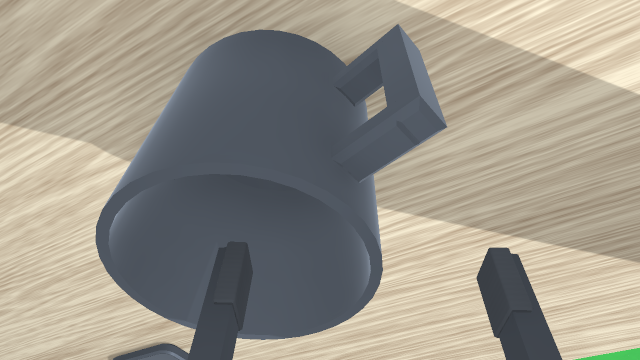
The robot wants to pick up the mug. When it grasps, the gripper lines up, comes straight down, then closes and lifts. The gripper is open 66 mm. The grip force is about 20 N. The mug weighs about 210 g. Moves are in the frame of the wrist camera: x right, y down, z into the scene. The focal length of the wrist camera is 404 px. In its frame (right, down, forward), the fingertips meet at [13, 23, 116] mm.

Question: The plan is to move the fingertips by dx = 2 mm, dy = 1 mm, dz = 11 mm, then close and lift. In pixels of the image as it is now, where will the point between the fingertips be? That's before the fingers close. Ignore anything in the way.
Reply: [367, 256]

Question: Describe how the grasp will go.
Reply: It's held firmly, and lifts cleanly.

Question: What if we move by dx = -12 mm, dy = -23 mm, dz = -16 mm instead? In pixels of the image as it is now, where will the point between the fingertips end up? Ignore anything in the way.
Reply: [322, 178]

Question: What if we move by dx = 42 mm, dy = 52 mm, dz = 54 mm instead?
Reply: [450, 358]

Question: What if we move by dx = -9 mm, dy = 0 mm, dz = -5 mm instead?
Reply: [333, 263]

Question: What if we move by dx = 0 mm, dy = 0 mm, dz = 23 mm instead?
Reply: [357, 246]
